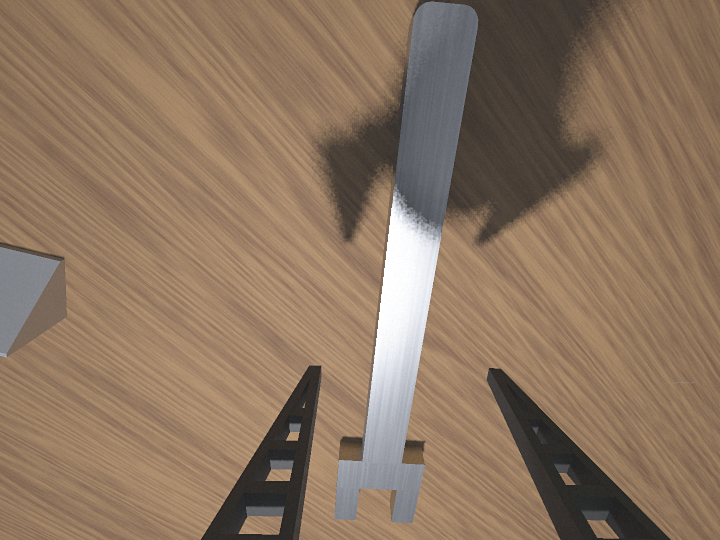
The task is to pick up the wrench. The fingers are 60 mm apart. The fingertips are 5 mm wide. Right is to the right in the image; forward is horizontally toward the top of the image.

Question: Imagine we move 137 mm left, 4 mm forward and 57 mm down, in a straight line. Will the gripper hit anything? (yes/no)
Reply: no
